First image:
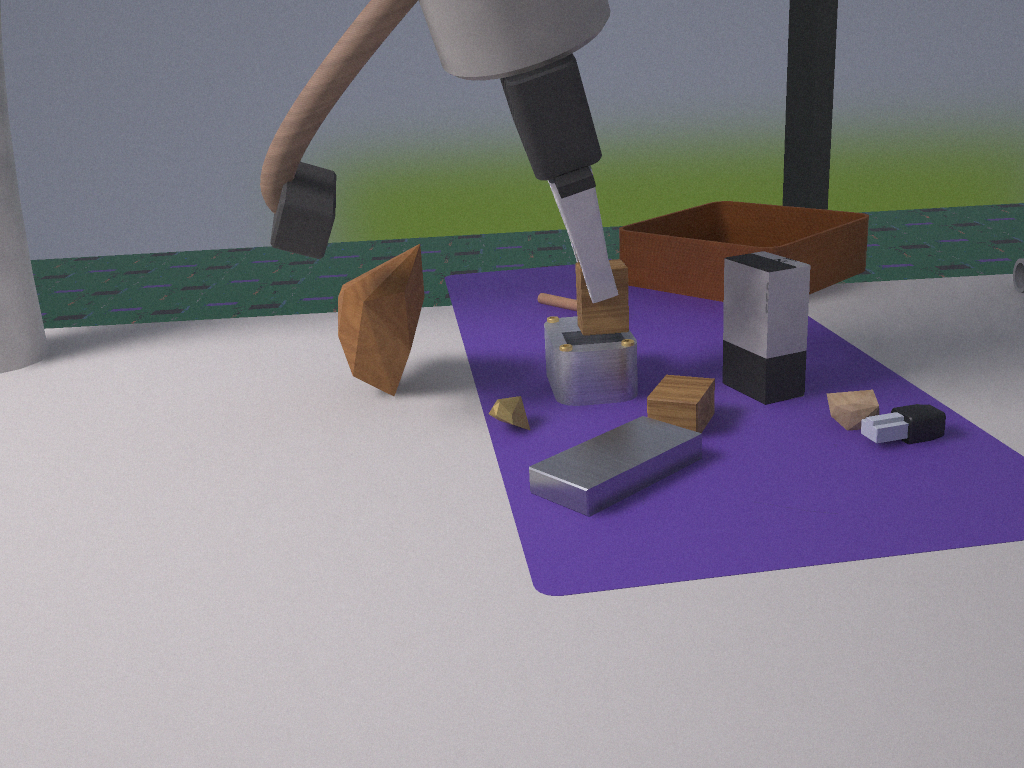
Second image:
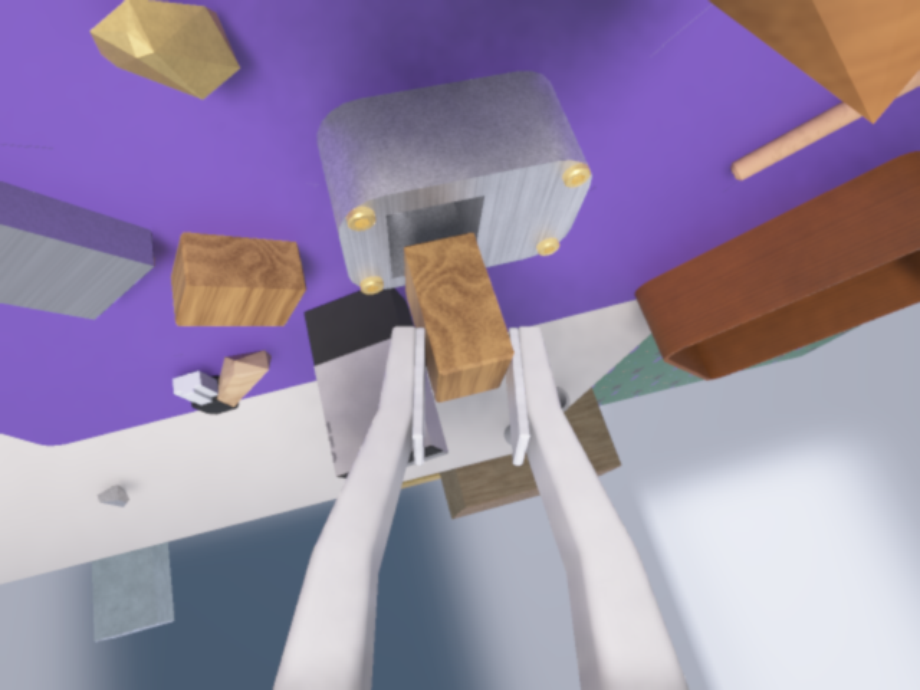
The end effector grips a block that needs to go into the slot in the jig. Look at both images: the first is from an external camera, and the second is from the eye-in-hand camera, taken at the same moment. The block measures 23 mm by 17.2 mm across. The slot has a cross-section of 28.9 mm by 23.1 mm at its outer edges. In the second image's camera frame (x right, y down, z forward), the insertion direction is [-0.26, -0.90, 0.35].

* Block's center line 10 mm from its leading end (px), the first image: [602, 310]
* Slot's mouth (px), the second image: [434, 240]
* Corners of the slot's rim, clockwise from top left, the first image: [561, 332], [617, 328], [626, 341], [567, 345]
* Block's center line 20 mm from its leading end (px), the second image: [458, 332]
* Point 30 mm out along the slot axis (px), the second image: [467, 348]

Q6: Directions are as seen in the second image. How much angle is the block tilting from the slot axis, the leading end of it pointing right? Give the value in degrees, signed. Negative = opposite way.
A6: 0.0

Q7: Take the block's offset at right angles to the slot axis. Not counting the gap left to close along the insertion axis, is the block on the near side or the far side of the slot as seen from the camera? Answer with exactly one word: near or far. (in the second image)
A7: far

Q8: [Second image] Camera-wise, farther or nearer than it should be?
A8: Farther
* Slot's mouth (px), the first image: [593, 336]
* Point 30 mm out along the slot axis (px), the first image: [591, 278]
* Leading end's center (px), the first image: [603, 329]
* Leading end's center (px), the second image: [436, 262]

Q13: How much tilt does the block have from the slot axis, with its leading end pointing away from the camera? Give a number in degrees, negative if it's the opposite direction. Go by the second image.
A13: 0.0
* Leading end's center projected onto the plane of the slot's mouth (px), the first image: [603, 336]
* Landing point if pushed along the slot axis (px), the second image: [433, 251]

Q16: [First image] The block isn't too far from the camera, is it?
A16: Yes, it is.

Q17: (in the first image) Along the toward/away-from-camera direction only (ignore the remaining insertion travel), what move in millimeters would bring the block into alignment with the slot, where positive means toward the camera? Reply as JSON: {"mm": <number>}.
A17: {"mm": 0.6}

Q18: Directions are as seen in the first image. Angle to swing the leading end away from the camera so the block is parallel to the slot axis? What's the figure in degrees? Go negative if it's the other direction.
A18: 0.0
